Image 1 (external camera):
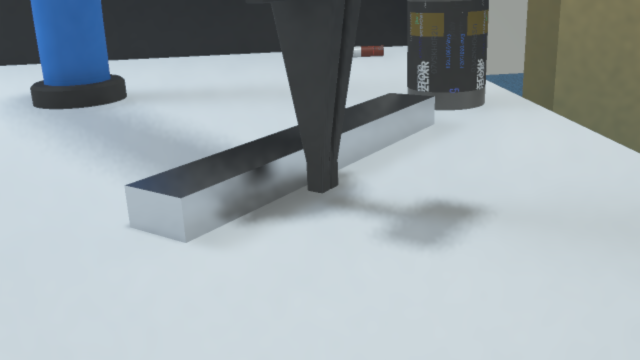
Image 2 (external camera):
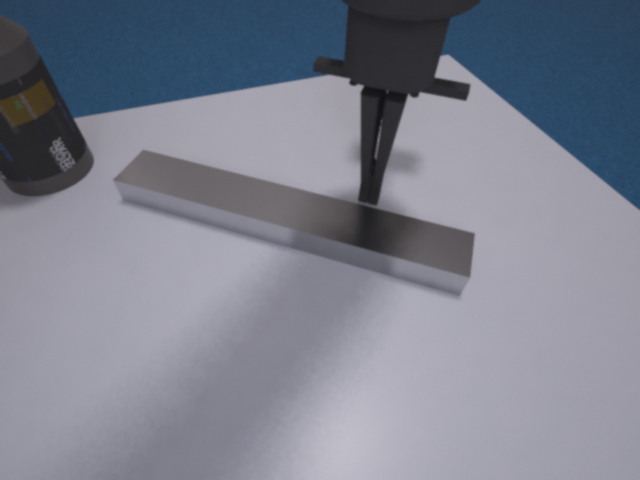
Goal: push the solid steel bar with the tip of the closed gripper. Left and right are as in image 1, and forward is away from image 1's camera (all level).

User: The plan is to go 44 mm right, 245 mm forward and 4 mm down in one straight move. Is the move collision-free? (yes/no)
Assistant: no
